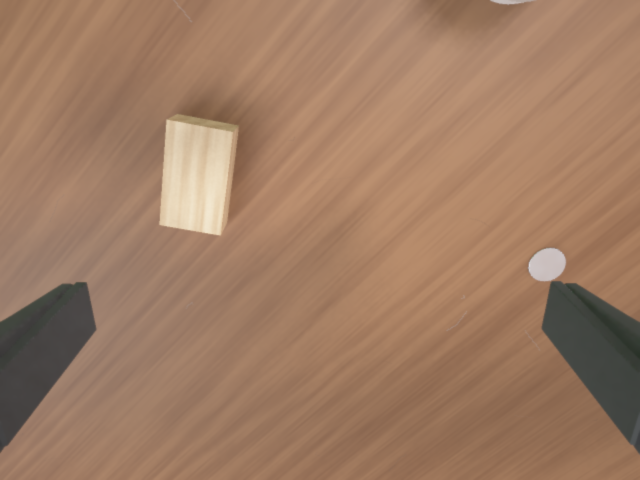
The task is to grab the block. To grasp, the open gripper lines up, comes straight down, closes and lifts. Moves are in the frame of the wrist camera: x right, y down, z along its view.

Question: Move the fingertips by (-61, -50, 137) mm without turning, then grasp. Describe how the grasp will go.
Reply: It's held firmly, and lifts cleanly.

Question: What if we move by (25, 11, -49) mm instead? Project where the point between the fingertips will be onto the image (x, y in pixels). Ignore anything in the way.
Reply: (523, 447)

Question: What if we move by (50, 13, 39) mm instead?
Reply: (484, 330)

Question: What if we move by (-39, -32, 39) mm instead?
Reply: (191, 182)

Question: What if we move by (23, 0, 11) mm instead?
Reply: (411, 299)
